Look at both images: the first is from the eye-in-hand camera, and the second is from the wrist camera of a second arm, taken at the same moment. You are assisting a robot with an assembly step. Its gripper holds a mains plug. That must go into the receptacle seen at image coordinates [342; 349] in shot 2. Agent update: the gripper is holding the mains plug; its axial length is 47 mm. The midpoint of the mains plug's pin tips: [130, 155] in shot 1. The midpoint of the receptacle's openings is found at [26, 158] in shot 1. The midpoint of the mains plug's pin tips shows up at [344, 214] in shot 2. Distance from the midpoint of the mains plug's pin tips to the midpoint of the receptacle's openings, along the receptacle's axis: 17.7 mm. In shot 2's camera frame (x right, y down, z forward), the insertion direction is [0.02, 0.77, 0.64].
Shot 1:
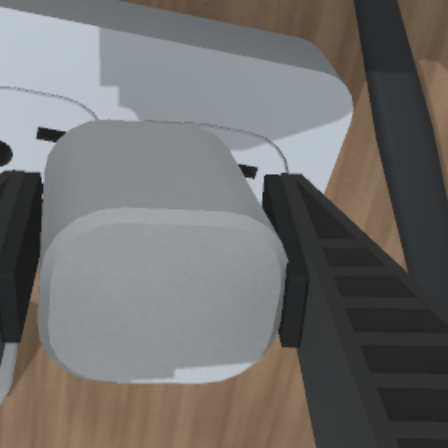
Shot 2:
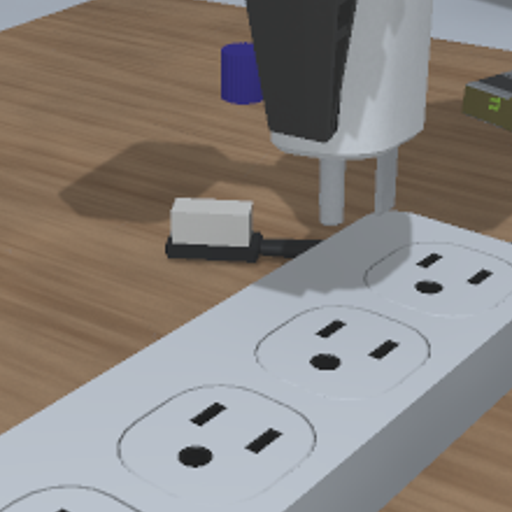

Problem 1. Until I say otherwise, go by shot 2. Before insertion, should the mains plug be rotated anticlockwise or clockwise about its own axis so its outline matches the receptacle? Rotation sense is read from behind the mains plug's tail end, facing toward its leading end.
clockwise

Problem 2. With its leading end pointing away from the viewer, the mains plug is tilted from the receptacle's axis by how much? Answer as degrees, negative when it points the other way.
-5.9

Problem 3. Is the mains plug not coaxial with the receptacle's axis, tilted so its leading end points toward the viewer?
yes

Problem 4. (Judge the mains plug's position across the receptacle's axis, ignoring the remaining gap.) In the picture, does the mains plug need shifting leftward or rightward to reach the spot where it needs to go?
It needs shifting rightward.

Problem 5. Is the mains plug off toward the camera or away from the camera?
away from the camera

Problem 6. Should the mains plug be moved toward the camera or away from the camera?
toward the camera
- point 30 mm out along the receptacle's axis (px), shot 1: [5, 240]
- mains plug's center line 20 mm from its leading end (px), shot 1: [141, 205]
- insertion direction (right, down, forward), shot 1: [-0.02, -0.44, 0.90]
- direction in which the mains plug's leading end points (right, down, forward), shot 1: [-0.10, -0.36, 0.93]
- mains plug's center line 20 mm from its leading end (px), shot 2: [348, 112]
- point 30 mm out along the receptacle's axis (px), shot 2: [355, 205]
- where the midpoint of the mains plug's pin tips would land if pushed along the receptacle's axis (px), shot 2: [338, 292]
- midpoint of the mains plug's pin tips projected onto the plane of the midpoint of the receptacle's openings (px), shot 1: [129, 115]
